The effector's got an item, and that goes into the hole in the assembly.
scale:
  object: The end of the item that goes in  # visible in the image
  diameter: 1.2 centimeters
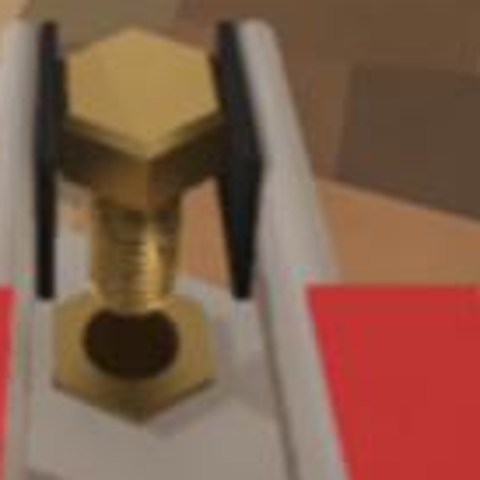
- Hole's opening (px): (131,339)
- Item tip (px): (132,279)
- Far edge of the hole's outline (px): (132,301)
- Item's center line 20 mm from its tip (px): (136,173)
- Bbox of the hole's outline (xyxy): [81, 301, 180, 380]
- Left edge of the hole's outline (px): (81,337)
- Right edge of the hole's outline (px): (180,342)
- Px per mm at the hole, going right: 7.6
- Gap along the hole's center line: 7.3 mm
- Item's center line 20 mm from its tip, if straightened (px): (136,161)
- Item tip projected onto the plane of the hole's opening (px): (131,318)

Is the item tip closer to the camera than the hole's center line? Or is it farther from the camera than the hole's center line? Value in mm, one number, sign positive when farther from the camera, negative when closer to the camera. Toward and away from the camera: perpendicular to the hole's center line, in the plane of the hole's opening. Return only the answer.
3.5

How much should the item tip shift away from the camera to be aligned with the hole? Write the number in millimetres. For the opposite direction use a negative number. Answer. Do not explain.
-3.5

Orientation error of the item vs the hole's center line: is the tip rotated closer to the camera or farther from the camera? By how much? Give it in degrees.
6 degrees farther

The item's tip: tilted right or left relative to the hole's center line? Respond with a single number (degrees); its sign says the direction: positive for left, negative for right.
0

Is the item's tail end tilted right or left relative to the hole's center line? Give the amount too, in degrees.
0 degrees
